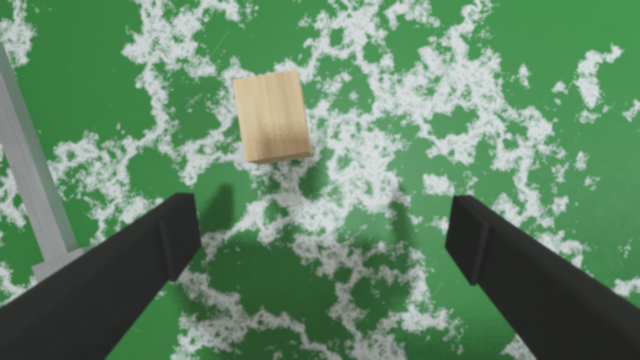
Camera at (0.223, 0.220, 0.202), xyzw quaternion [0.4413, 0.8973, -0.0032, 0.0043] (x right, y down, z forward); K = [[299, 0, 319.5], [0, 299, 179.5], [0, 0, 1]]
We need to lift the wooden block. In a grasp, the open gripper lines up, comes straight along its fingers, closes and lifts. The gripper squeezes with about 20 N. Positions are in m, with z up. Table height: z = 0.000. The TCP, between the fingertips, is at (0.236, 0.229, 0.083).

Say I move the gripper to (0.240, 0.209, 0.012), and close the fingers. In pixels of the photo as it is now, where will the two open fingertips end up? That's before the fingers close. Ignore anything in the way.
(216, 190) and (372, 191)

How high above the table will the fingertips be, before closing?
0.012 m

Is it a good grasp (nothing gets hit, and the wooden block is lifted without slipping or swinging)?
No.
